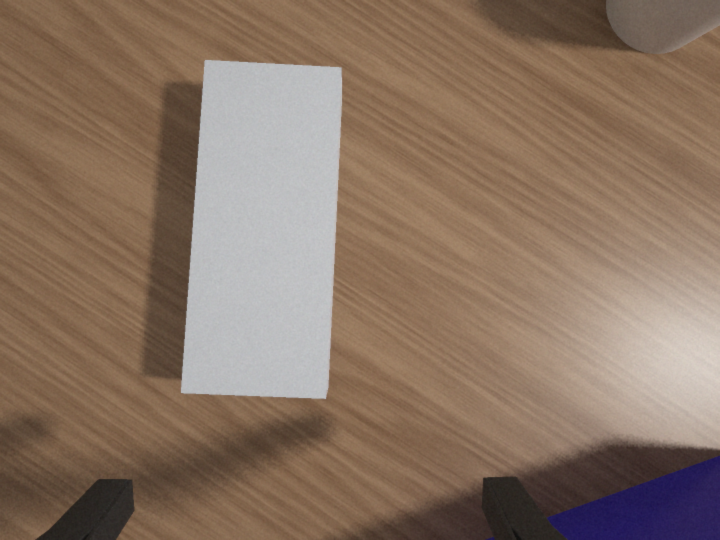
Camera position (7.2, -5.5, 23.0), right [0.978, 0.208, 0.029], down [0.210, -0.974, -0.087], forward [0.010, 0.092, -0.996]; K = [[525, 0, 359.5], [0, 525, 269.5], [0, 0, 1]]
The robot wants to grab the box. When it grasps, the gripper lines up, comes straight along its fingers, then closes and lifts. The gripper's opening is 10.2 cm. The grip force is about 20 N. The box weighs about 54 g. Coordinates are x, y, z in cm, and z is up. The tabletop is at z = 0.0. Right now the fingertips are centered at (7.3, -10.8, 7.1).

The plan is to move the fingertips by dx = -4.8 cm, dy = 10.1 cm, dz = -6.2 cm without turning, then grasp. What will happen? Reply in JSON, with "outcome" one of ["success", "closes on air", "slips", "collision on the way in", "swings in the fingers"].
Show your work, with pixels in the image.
Open fingertips: (140, 180) and (380, 183)
Their height above the table: 0.9 cm
Way in: clear.
The fingers overlap it by 2.5 cm from their tips.
Width at the pads: 5.3 cm
Once gripped, the pads press on it head-on.
Weight: about 54 g
Center of mass: (269, 231)
The pads can hold that.
Answer: {"outcome": "success"}
